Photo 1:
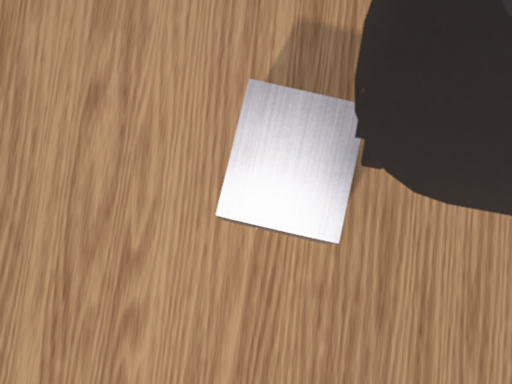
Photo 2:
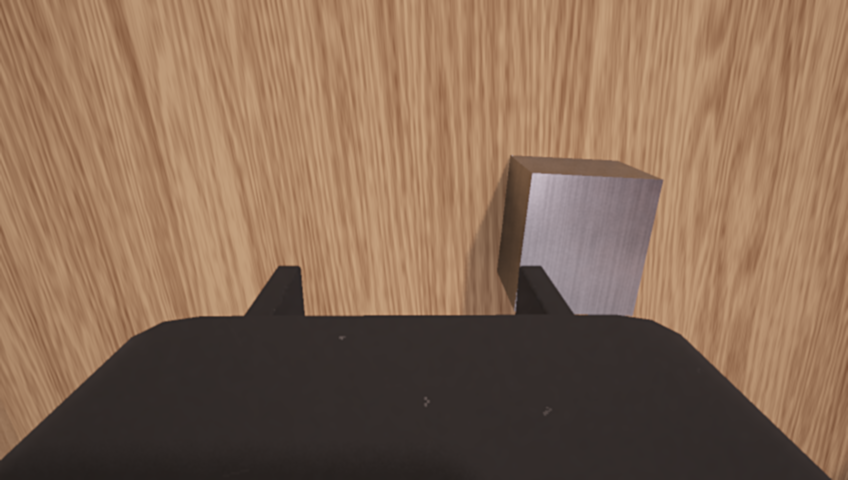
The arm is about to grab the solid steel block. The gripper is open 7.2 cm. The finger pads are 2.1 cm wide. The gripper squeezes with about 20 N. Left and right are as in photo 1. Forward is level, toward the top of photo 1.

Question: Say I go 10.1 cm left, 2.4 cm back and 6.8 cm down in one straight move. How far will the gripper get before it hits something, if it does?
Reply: About 3.7 cm
